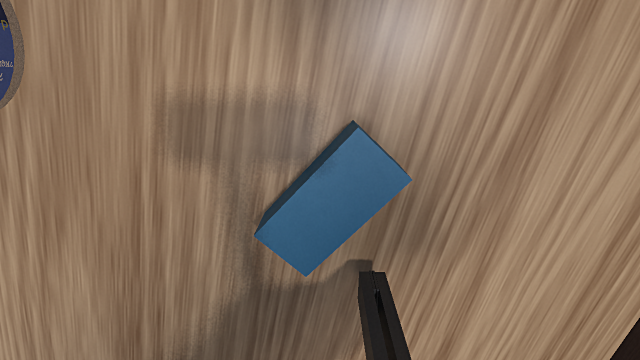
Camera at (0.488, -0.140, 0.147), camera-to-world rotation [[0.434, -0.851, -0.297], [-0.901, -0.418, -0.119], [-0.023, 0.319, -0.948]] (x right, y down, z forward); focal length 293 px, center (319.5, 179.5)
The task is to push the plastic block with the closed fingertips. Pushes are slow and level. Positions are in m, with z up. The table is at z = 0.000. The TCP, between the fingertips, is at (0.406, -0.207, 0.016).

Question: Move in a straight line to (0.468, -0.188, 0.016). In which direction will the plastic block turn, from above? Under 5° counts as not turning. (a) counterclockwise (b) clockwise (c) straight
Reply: a
